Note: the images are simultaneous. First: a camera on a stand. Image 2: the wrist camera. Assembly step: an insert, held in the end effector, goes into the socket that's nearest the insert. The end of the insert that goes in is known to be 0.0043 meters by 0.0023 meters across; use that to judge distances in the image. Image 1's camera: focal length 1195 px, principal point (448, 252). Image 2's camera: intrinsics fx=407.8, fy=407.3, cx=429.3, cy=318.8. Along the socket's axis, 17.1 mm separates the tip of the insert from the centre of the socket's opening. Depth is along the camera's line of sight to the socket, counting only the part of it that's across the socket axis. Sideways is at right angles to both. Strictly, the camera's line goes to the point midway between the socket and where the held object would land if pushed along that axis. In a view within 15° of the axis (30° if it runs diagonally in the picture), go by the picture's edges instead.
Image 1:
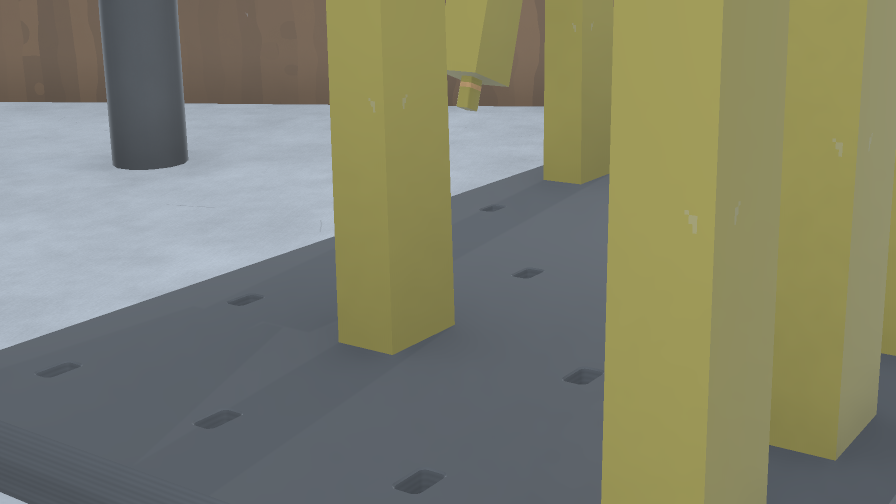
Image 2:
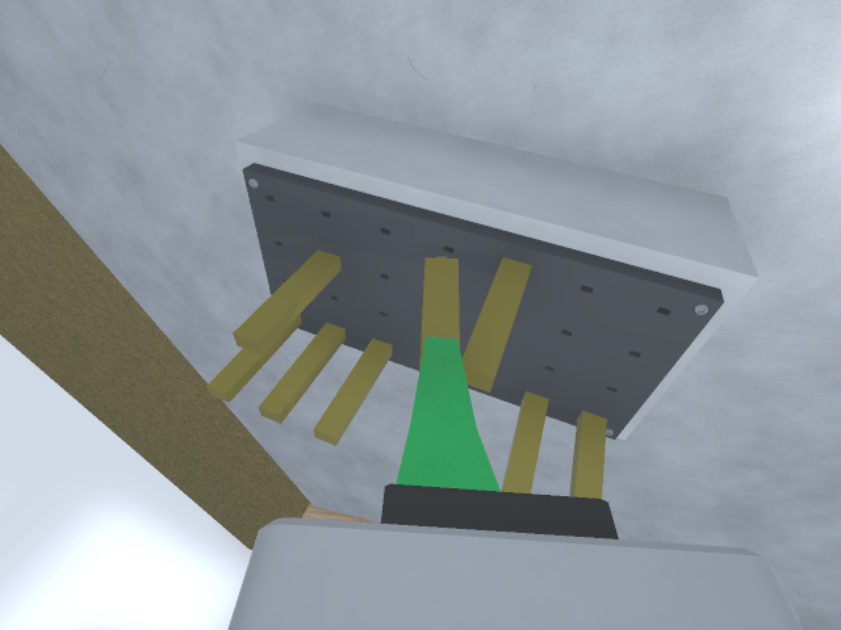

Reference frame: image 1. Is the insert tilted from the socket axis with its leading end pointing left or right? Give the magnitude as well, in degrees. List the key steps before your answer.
Leading end at (466, 109)
10 mm back along its center line: (476, 54)
If it were straight, that would be at (465, 53)
The difference has a component of 10.0 px right
At about 5.58 px/mm, that's 10.0 / 5.58 = 1.8 mm
Its tail end leans asin(1.8 / 10) = 10° that way, so its leading end points left
Answer: Left, 10°
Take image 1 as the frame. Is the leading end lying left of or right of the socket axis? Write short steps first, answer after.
Leading end at (466, 109), socket at (492, 207)
Gap along the axis ≈ 17.1 mm
Pushed straight in, it lands at (468, 201)
Its miss has a component of 24.1 px left
Scale that way ≈ 5.49 px/mm
Offset = 24.1 / 5.49 = 4.4 mm
Answer: Left
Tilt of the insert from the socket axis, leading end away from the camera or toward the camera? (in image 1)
Toward
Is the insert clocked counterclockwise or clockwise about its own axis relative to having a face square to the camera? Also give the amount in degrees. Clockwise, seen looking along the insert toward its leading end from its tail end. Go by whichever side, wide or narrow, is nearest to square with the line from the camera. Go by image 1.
Clockwise, 30°
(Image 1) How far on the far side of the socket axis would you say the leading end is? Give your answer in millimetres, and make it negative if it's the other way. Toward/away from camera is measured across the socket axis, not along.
5.3
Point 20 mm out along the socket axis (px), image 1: (491, 97)
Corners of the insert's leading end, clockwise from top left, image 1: (455, 106), (466, 107), (478, 111), (467, 110)
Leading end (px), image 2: (441, 258)
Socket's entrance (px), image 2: (448, 249)
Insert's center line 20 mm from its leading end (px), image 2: (440, 289)
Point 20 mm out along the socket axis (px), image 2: (433, 273)
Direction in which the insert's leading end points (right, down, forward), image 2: [0.03, -0.69, 0.72]
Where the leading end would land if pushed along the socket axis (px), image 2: (454, 238)
